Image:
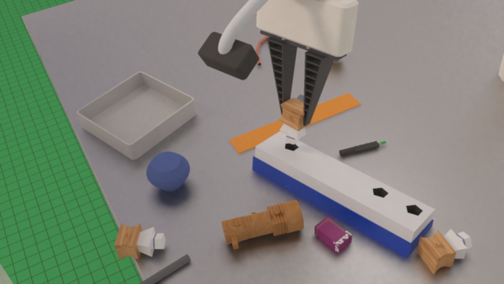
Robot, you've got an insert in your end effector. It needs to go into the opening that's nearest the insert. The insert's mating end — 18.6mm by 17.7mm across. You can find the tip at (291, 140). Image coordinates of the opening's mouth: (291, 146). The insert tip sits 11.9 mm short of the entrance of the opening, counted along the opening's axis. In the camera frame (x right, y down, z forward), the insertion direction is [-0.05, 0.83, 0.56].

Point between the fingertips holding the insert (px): (295, 119)
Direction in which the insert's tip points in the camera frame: [-0.10, 0.81, 0.57]
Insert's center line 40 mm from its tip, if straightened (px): (294, 112)
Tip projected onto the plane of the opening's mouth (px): (290, 147)

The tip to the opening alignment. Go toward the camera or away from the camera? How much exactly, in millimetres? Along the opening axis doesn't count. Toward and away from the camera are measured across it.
Hard to tell from this view: probably between 3.0 mm toward and 7.0 mm away. A closer look or another angle would help.

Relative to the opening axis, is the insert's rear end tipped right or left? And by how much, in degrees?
Right, 3 degrees

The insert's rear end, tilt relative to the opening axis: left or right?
Right

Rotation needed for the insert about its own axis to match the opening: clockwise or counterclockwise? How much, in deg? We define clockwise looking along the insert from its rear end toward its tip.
Hard to tell from this view: probably between 13 degrees clockwise and 16 degrees counterclockwise. A closer look or another angle would help.
